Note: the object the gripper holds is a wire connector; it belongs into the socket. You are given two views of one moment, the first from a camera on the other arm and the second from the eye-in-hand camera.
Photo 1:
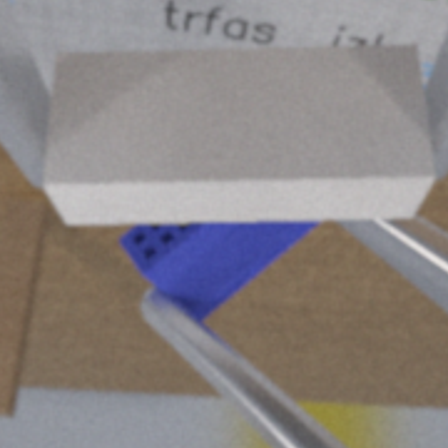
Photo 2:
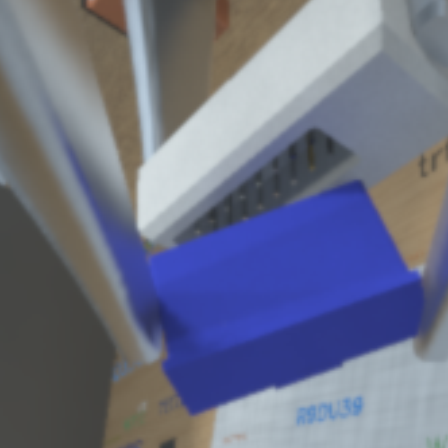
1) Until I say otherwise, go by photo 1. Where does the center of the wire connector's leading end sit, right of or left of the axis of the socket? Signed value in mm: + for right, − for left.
0.1
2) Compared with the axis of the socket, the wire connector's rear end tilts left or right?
Right
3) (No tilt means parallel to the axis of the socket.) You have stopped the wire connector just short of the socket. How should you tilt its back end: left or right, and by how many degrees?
Left, 20°
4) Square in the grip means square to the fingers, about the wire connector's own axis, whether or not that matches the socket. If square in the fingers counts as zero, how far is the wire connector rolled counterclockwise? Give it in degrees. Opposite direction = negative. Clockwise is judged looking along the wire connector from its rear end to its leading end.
14
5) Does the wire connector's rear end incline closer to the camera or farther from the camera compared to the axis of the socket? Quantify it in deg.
7 degrees closer
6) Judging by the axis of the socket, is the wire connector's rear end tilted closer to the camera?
Yes
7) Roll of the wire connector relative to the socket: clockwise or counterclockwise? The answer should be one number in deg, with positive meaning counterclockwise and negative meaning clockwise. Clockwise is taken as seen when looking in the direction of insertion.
-35
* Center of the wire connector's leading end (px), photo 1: (204, 194)
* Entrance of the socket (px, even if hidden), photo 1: (201, 173)
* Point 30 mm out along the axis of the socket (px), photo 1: (209, 239)
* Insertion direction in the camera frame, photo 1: [-0.03, -0.34, -0.94]
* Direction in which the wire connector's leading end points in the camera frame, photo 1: [-0.37, -0.38, -0.85]
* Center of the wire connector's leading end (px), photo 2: (261, 242)
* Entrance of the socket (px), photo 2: (259, 203)
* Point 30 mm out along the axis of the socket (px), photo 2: (267, 363)
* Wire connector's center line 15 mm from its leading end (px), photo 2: (282, 302)
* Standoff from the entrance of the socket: 7.9 mm
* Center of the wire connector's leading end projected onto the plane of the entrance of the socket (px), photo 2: (259, 203)
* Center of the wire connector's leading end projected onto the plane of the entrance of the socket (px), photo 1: (201, 173)
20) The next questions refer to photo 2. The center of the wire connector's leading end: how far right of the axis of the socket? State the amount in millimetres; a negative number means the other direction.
0.0
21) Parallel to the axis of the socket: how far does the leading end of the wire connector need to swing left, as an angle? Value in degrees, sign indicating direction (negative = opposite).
-11
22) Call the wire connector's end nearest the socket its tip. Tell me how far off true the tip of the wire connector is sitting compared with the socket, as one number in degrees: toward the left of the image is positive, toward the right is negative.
11°
